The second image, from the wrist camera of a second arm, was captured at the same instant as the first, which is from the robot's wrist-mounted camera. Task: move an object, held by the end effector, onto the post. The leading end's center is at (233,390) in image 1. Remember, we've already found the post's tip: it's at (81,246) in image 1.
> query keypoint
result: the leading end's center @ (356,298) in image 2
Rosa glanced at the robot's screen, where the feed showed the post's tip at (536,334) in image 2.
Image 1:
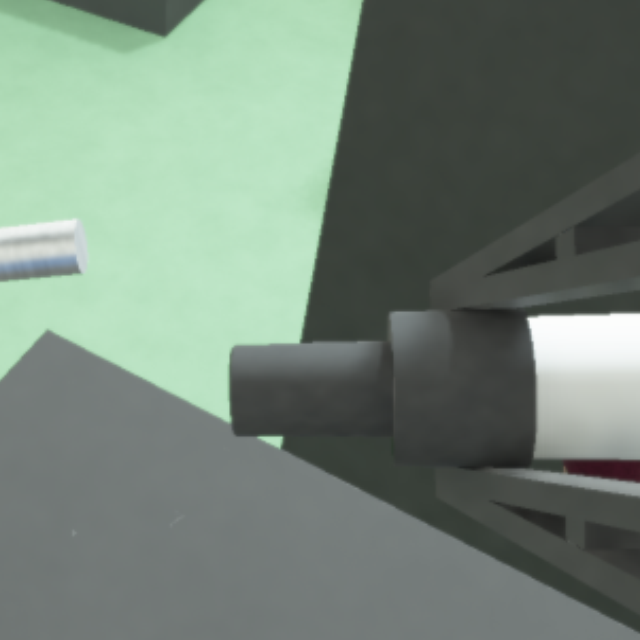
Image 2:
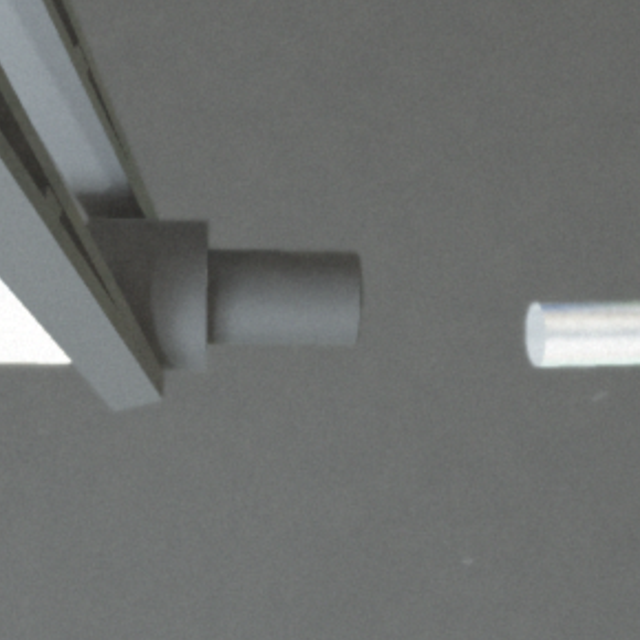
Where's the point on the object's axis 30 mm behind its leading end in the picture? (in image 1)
(540,387)

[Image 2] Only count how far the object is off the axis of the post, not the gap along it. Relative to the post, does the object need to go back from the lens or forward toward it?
Forward toward the lens, 18.8 mm.

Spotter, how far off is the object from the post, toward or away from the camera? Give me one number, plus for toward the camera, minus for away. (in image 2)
-18.8 mm

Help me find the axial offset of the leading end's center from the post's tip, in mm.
13.8 mm

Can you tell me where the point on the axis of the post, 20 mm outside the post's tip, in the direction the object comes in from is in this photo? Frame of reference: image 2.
(323,340)

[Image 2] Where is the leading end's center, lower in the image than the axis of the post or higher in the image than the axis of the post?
Higher

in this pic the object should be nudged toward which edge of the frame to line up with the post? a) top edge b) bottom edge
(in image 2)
b

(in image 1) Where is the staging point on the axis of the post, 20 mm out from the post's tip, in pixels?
(275,225)

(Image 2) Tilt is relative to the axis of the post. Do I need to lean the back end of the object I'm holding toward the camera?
Yes.

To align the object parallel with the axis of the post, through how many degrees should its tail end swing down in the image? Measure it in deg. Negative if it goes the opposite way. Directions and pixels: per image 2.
2

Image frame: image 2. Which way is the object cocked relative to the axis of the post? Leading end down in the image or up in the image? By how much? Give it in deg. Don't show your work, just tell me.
Down, 2°

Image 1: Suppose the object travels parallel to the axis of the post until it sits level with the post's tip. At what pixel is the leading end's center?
(110,397)

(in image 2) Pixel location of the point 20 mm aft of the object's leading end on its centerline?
(170,295)

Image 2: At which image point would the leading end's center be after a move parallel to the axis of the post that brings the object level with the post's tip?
(480,295)

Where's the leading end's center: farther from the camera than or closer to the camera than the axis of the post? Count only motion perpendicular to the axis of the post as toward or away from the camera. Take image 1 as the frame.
Farther

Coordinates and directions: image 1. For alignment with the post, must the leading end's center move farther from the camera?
No

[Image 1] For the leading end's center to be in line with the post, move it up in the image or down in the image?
Up

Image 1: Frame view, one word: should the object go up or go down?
up
